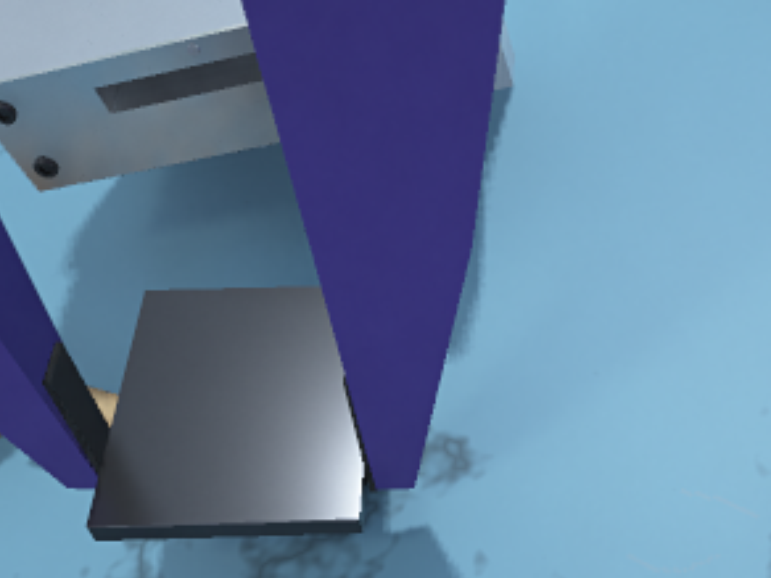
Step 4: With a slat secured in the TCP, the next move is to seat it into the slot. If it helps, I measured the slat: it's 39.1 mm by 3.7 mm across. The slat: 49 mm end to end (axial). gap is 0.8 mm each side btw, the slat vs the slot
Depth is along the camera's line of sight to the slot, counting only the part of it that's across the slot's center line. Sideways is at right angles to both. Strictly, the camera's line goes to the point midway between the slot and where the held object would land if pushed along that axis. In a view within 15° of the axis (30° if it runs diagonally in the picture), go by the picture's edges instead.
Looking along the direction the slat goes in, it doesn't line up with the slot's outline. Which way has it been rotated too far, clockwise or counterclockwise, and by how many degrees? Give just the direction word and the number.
clockwise 13

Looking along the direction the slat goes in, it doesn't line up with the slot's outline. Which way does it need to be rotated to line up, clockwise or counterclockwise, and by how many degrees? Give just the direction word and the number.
counterclockwise 13

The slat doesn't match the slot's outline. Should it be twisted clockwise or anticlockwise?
anticlockwise

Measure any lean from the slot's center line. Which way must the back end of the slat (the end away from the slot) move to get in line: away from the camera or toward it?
Away from the camera

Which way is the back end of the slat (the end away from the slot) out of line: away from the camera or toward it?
Toward it

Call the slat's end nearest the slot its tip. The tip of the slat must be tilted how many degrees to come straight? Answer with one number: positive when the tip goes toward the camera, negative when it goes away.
+3°

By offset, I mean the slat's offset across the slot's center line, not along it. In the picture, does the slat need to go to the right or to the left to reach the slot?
It needs to go to the left.

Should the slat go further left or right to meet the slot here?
left

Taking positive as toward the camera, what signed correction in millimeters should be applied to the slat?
+16 mm
